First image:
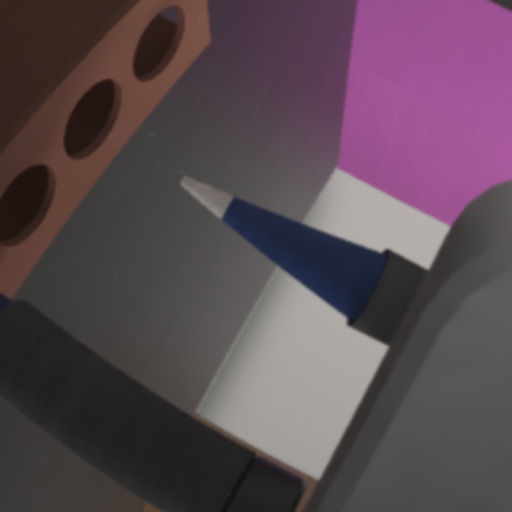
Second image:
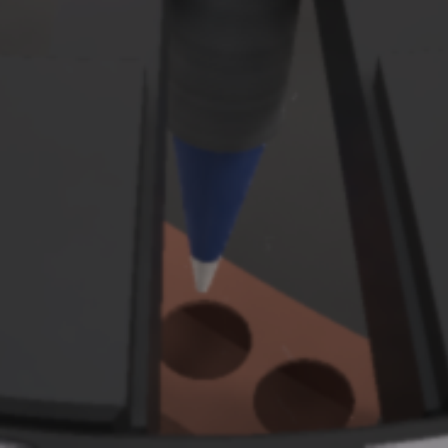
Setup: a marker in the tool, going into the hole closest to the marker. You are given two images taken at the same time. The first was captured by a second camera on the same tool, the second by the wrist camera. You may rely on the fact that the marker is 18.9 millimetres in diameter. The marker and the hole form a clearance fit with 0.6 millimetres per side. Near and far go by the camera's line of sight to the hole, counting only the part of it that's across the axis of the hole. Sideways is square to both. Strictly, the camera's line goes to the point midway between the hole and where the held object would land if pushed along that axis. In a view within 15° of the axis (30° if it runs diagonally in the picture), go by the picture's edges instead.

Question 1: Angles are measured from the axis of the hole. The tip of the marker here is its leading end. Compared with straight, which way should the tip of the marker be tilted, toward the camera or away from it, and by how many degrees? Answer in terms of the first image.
Away from the camera, 12°
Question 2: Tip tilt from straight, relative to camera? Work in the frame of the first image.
12° toward the camera.
